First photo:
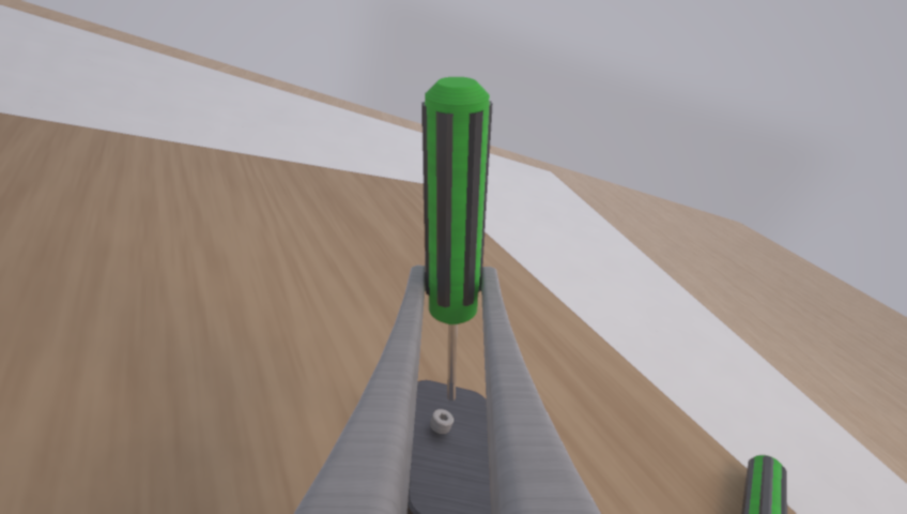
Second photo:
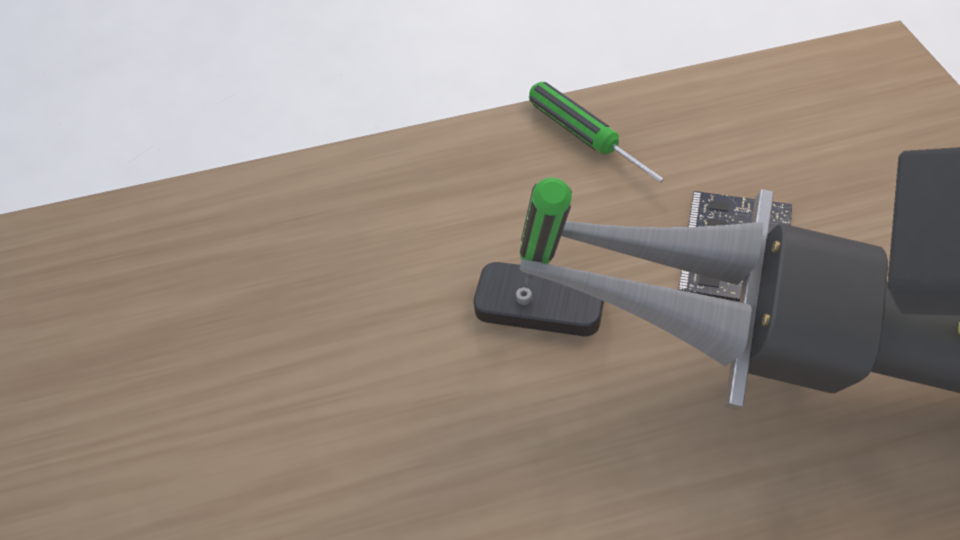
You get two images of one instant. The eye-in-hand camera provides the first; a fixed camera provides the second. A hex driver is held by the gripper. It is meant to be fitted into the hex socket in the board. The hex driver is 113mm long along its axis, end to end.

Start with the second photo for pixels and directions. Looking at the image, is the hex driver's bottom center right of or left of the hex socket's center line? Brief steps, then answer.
Bottom at [527, 282], hex socket at [523, 293]
Gap along the axis ≈ 11.1 mm
Pushed straight in, it lands at [528, 295]
Its miss has a component of 4.6 px right
Scale that way ≈ 1.91 px/mm
Offset = 4.6 / 1.91 = 2.4 mm
=> right
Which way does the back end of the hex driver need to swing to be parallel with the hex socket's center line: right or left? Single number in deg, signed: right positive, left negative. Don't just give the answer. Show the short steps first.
Bottom at [527, 282]
50 mm back along its center line: [537, 248]
If it were straight, that would be at [524, 216]
The difference has a component of 11.0 px right
At about 2.16 px/mm, that's 11.0 / 2.16 = 5.1 mm
Its back end leans asin(5.1 / 50) = 6° that way, so its bottom points left
=> -6
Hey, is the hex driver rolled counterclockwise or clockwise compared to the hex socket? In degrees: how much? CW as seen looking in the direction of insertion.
Can't tell exactly from this view: somewhere between 21 degrees clockwise and 19 degrees counterclockwise. A closer look or another angle would help.
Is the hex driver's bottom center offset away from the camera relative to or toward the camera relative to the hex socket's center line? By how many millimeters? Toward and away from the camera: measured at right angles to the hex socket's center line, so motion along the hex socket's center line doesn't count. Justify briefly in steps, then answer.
The second photo: bottom at [527, 282], hex socket at [523, 293]
The first photo: bottom at [451, 398], hex socket at [443, 416]
Let g be the gap along the axis, d the offset away from the second photo's camera, and s the offset to the right in the second photo
s ≈ 2.4 mm
In the second photo it looks 5.6 mm out along the axis: 0.6 g + 0.8 d = 5.6
In the first photo it looks 0.0 mm across the axis (right is positive): 0.87 d + 0.5 s = 0.0
Solving: g = 11.2 mm, d = -1.4 mm
=> toward, 1.4 mm
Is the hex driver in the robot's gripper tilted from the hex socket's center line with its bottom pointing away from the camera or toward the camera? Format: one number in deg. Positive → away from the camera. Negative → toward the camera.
20
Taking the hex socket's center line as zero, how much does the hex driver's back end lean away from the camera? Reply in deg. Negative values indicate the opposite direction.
-20
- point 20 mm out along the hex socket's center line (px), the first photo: [460, 375]
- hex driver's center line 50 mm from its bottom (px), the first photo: [453, 290]
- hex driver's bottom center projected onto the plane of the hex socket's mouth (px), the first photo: [441, 421]
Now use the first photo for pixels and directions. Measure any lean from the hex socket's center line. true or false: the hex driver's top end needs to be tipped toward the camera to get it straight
false
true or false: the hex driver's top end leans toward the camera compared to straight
true
